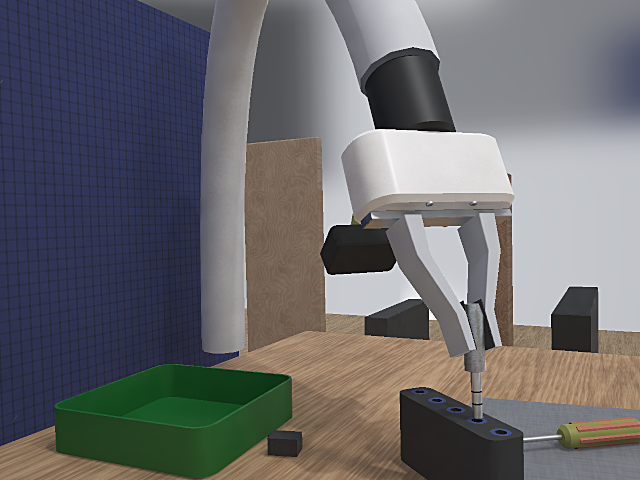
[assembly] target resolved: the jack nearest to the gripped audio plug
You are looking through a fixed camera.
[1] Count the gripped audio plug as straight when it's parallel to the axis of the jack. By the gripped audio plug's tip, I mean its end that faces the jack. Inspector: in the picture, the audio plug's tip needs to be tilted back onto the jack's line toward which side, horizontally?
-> Left

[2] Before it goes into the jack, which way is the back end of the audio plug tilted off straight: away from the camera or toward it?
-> The back end is tilted 3° away from the camera.

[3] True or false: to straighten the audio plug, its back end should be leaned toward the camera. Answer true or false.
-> true
